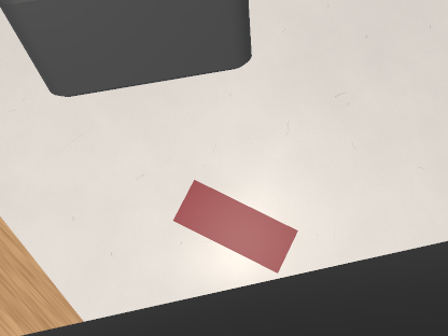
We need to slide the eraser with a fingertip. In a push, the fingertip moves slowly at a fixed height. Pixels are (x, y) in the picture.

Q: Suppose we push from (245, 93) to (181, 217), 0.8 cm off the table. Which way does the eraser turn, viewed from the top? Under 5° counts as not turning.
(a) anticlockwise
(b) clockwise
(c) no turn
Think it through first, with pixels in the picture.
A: In the picture, it goes mostly down.
The center of mass is at (235, 226).
The push's line passes left of the center of mass.
Pushing down, left of the center of mass, turns it counterclockwise.
Answer: a
